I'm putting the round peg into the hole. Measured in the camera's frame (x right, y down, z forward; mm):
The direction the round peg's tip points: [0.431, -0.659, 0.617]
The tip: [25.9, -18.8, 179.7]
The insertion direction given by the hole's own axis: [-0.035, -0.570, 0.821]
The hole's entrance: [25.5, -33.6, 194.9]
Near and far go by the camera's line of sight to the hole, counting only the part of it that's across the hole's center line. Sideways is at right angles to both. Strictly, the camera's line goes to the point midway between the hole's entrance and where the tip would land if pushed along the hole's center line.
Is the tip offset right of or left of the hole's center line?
left
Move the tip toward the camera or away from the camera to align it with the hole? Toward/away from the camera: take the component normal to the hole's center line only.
toward
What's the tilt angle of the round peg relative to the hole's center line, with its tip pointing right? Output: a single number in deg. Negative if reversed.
30
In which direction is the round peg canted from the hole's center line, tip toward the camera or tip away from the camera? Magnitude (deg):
toward, 1°
